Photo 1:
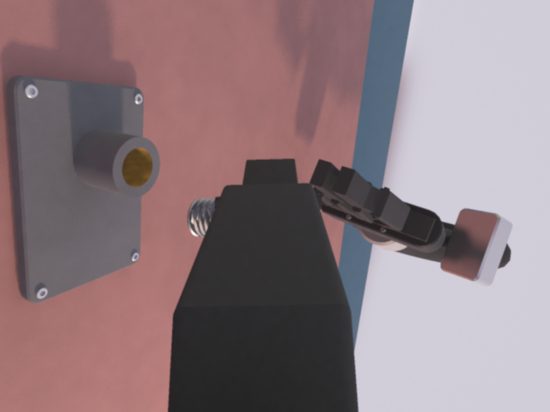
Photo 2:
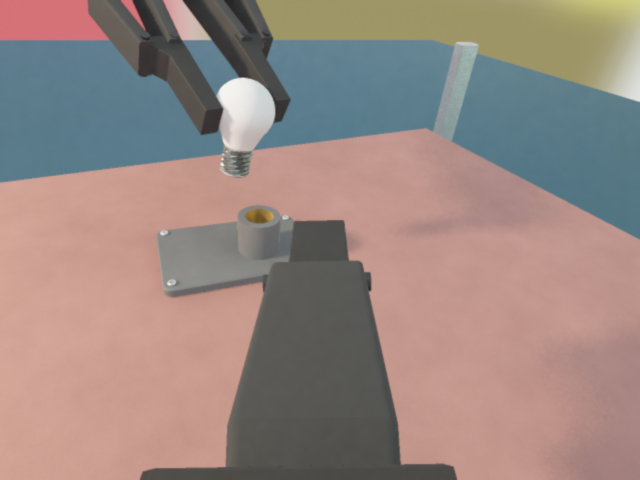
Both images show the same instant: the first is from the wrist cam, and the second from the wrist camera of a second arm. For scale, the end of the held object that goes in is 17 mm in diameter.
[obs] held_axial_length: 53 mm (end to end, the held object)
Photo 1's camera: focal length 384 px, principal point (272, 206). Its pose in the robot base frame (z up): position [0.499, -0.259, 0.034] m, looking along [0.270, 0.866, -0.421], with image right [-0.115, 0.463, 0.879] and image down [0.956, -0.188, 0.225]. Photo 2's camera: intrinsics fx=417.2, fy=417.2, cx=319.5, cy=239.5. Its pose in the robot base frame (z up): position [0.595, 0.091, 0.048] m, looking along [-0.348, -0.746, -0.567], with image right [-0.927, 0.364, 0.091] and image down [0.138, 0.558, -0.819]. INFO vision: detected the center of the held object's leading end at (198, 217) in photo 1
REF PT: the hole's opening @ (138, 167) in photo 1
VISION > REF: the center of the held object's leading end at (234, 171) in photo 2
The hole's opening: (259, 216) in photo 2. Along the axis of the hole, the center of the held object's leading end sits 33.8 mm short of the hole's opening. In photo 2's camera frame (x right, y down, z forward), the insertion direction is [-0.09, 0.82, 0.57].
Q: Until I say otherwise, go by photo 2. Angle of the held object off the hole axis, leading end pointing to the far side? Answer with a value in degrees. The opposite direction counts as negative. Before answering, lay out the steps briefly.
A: If it were straight, the held object would be seen about 64° from end-on
It's seen about 65° from end-on
Its rear end leans 65 - 64 = 1° to the far side, so its leading end points to the near side
Answer: -1
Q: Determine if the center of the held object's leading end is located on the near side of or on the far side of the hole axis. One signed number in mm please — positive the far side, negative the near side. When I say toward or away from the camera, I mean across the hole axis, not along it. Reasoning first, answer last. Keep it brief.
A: Photo 2: leading end at (234, 171), hole at (259, 216)
Photo 1: leading end at (198, 217), hole at (138, 167)
Let g be the gap along the axis, d the offset away from photo 2's camera, and s the offset to the right in photo 2
s ≈ -14.8 mm
In photo 2 it looks 25.6 mm out along the axis: 0.85 g + 0.53 d + 0.02 s = 25.6
In photo 1 it looks 28.4 mm out along the axis: 0.71 g - 0.7 d - 0.04 s = 28.4
Solving: g = 33.8 mm, d = -5.4 mm
Answer: -5.4
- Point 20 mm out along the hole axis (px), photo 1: (172, 176)
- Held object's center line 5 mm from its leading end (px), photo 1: (207, 218)
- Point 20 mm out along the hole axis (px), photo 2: (259, 188)
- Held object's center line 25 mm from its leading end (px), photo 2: (241, 131)
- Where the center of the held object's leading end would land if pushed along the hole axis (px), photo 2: (235, 220)
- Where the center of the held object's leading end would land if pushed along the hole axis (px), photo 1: (140, 200)
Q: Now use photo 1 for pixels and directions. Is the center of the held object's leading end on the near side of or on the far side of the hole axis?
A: Far side
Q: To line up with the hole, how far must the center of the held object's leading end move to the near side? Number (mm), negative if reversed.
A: 7.1
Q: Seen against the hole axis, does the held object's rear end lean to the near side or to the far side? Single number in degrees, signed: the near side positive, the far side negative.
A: 2
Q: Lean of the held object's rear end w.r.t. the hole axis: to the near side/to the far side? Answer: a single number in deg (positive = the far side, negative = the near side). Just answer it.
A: -2
